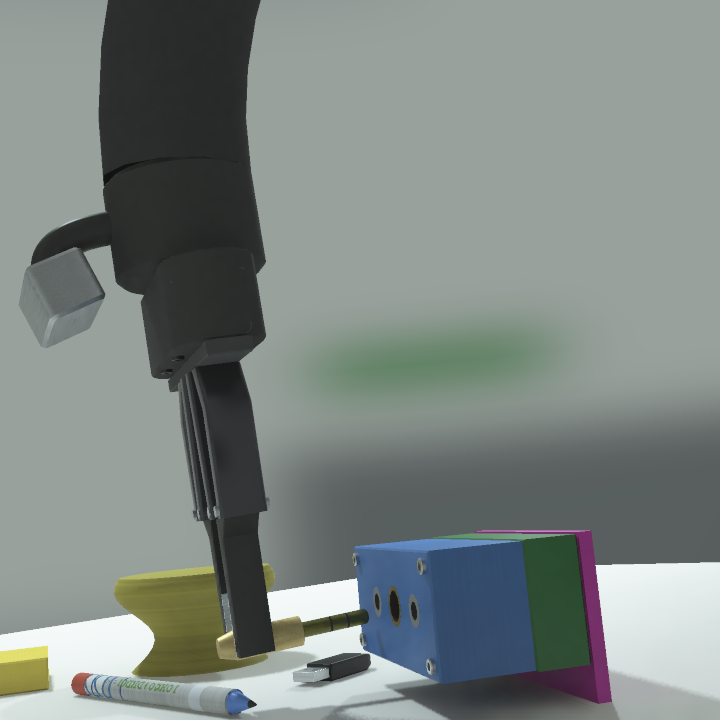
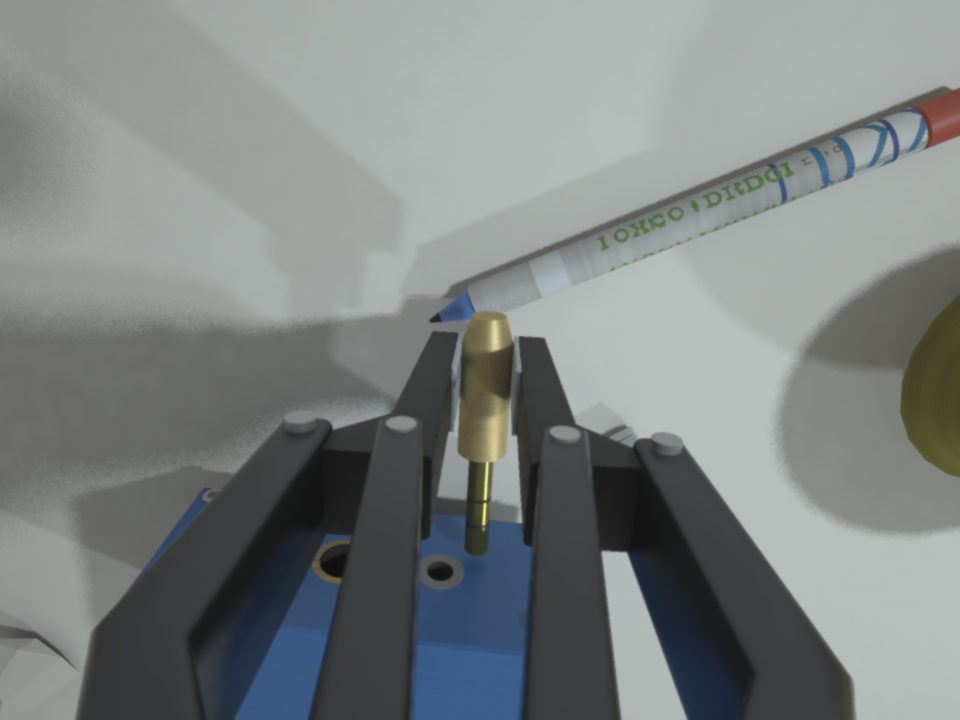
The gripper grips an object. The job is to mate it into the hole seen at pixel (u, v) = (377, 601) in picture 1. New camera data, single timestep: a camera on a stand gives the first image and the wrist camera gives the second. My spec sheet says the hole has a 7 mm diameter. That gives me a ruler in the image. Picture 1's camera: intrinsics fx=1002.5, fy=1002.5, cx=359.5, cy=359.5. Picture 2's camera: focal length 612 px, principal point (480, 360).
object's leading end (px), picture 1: (367, 615)
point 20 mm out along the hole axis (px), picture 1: (331, 607)
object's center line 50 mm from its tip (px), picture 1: (253, 640)
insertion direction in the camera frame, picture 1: [0.96, -0.05, 0.27]
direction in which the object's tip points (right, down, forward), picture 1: [0.93, -0.12, 0.34]
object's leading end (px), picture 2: (475, 550)
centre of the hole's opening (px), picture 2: (440, 571)
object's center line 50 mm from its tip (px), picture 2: (486, 375)
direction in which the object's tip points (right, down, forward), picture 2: [-0.05, 0.94, 0.34]
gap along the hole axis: 3 mm
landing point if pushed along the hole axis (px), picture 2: (474, 558)
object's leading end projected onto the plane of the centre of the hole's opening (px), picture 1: (373, 614)
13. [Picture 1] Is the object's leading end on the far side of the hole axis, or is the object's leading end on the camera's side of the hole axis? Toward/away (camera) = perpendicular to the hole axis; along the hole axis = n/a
far side
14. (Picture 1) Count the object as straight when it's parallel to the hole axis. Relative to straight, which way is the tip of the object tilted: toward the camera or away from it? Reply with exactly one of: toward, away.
away
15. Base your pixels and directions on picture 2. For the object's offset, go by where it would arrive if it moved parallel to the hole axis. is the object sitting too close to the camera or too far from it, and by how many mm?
too far from the camera, 6 mm
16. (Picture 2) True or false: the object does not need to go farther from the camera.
True
